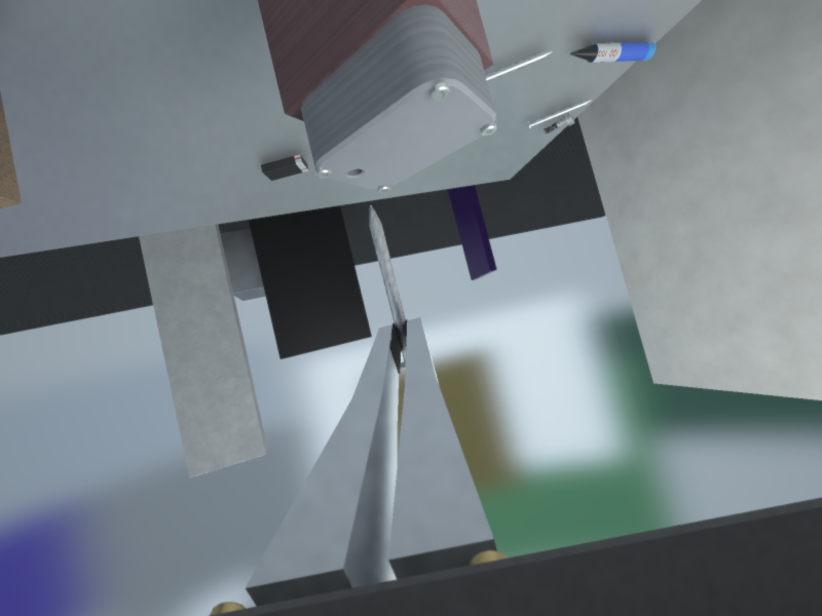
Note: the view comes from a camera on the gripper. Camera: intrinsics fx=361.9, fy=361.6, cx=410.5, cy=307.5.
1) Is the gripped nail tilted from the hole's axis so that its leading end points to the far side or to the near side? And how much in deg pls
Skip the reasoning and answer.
9° to the near side
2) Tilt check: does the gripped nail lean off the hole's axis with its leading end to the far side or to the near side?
Near side
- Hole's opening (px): x=355, y=173
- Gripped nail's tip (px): x=370, y=205
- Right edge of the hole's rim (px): x=362, y=172
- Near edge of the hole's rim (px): x=354, y=170
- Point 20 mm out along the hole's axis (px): x=366, y=218
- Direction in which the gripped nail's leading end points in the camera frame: [-0.24, -0.97, -0.10]
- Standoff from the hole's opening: 16 mm
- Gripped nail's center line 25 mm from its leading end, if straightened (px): x=384, y=263
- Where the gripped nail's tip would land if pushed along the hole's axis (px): x=361, y=170
